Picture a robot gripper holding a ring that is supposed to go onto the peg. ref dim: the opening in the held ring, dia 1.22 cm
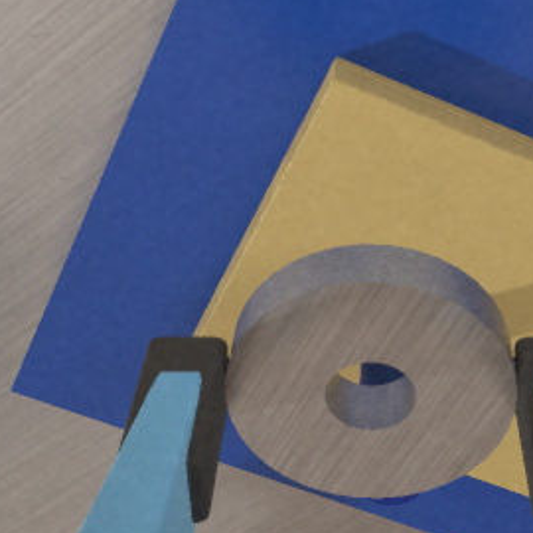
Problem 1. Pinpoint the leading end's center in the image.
(371, 353)
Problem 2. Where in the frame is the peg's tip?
(390, 481)
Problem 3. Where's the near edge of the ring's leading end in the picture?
(372, 242)
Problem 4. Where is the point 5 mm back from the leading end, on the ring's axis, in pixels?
(371, 382)
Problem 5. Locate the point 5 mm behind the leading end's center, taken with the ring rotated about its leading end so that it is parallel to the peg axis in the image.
(371, 382)
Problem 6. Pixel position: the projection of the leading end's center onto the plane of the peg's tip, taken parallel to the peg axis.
(373, 299)
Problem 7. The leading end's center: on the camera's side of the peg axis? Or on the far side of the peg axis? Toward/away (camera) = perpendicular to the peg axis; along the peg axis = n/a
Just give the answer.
camera's side
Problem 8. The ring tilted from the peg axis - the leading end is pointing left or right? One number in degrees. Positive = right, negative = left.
0
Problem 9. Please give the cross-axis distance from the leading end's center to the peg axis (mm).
39
